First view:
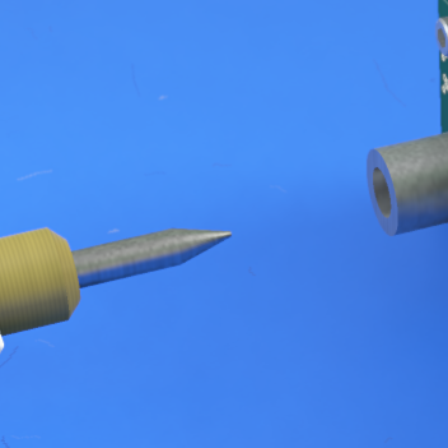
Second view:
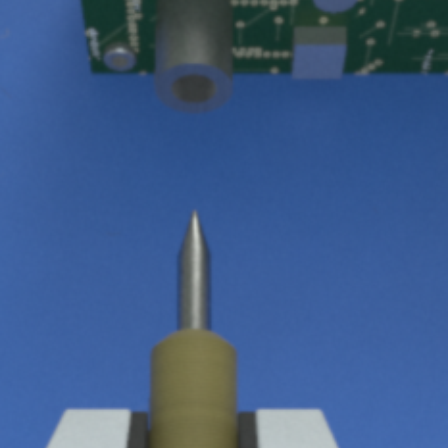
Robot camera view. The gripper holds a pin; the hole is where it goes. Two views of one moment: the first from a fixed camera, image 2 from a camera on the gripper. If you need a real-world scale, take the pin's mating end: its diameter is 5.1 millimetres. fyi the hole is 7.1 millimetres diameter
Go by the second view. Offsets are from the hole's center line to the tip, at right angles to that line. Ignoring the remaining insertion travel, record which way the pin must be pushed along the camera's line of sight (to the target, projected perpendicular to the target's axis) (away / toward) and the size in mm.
Toward, 0.9 mm

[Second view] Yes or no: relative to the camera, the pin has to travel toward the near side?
Yes

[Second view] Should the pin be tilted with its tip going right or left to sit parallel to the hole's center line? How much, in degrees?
0 degrees
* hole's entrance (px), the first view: x=381, y=192
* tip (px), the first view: x=230, y=233
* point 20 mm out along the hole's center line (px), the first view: x=242, y=224
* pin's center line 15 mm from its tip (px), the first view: x=121, y=259
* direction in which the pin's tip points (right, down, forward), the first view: [0.93, -0.22, 0.29]
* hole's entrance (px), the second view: x=193, y=88
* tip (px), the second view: x=194, y=212
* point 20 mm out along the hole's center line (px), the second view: x=193, y=199
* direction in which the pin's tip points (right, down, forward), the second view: [0.00, -0.93, 0.36]
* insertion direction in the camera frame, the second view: [0.00, -0.93, 0.36]
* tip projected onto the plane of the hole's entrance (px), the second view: x=195, y=92
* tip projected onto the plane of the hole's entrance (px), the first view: x=382, y=198
